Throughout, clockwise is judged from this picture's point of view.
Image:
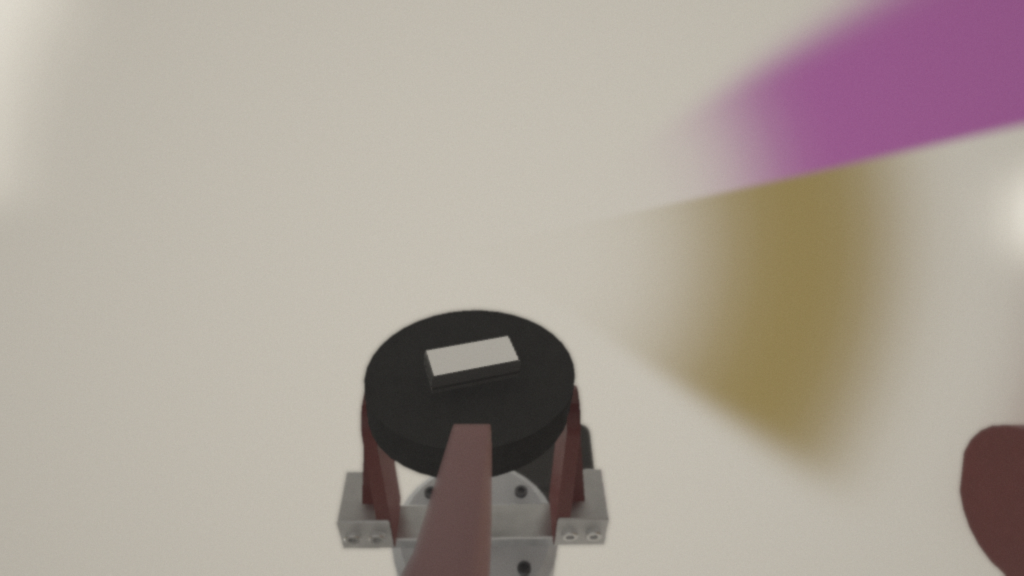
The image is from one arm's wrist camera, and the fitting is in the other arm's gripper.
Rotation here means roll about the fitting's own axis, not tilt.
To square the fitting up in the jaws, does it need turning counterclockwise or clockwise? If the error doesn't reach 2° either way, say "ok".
Clockwise

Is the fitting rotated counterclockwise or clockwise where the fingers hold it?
Counterclockwise

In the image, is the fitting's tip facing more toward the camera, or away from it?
Toward
